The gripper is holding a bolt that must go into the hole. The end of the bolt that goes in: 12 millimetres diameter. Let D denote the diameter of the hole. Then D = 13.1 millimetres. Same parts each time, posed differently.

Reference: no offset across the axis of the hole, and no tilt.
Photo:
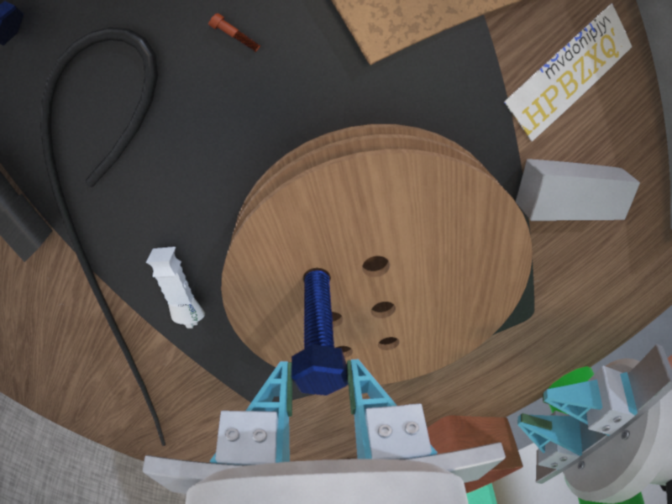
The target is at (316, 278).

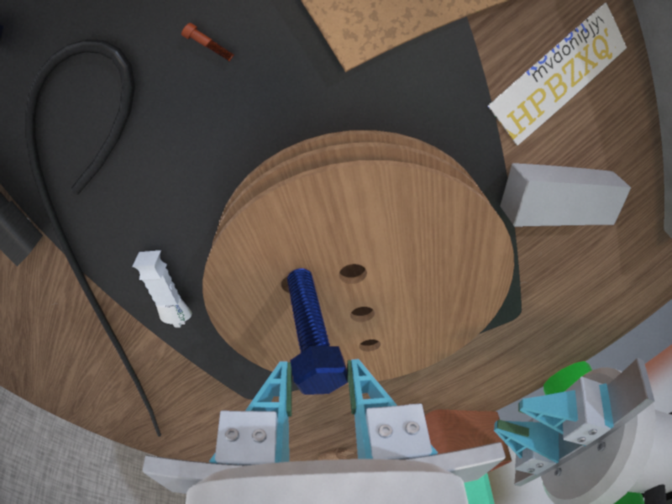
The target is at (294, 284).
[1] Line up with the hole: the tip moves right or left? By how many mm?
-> 2.2 mm left
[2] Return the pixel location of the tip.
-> (299, 277)
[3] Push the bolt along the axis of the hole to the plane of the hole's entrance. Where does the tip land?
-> (299, 275)

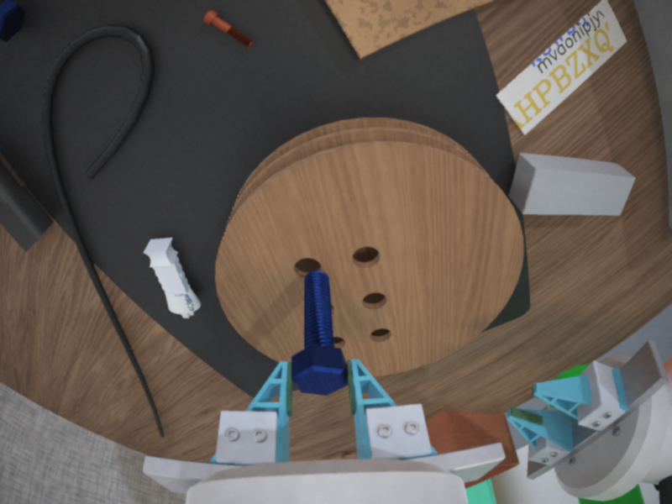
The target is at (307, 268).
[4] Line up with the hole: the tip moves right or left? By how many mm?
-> 4.2 mm left
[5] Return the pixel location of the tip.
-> (316, 279)
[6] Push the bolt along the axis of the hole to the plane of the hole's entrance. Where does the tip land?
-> (316, 270)

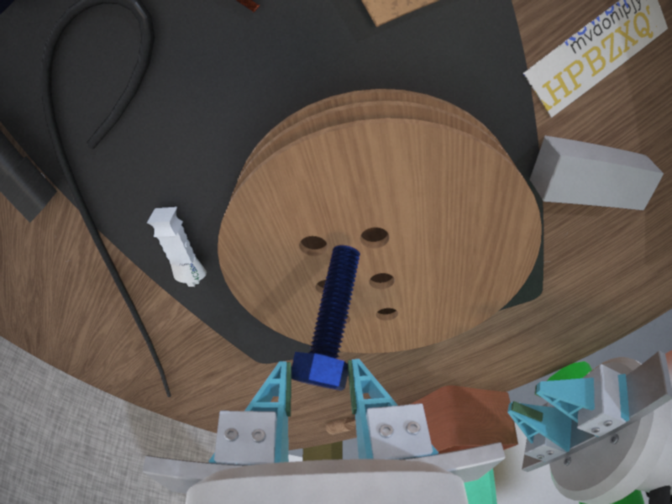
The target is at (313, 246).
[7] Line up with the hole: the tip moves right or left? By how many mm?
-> 14.4 mm left
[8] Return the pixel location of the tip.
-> (346, 251)
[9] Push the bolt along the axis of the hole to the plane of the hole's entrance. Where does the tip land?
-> (346, 231)

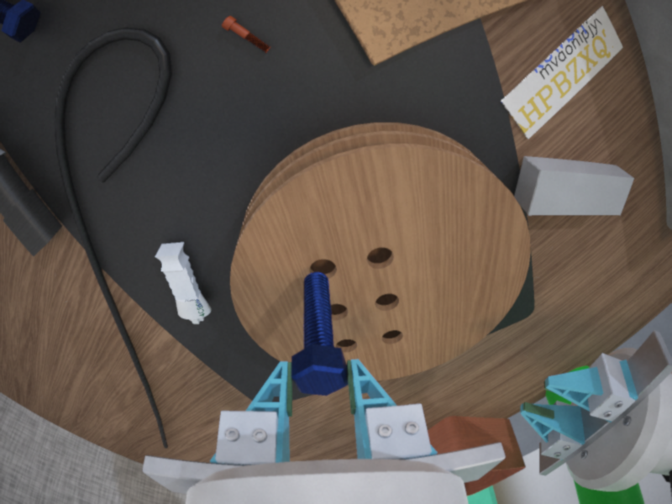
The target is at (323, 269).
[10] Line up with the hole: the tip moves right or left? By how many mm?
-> 3.5 mm right
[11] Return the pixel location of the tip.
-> (316, 281)
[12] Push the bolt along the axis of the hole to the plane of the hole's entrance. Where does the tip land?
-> (315, 270)

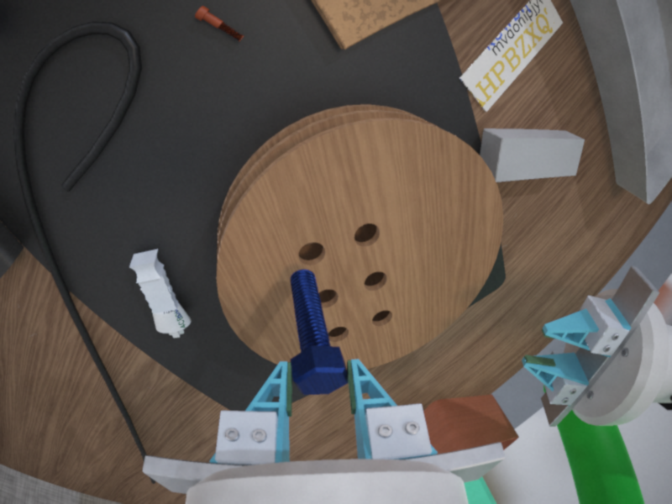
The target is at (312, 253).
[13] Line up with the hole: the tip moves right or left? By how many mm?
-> 7.8 mm right
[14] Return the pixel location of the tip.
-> (302, 277)
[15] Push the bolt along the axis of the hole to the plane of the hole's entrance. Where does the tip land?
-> (298, 266)

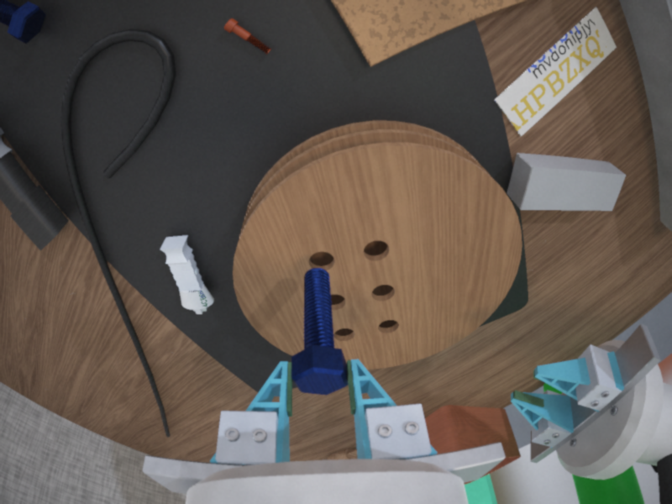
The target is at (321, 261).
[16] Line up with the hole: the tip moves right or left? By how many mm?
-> 2.6 mm right
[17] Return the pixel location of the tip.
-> (316, 276)
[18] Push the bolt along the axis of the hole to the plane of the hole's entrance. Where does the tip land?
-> (316, 254)

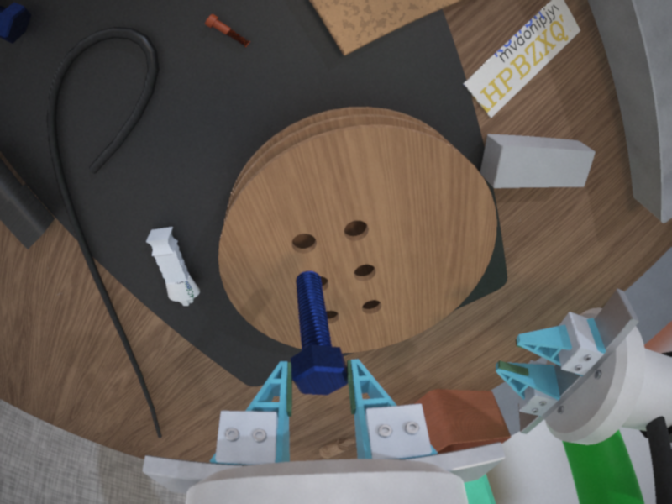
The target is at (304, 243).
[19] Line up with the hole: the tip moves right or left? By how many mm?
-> 0.1 mm left
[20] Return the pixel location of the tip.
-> (308, 279)
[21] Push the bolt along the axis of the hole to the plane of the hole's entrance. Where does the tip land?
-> (304, 244)
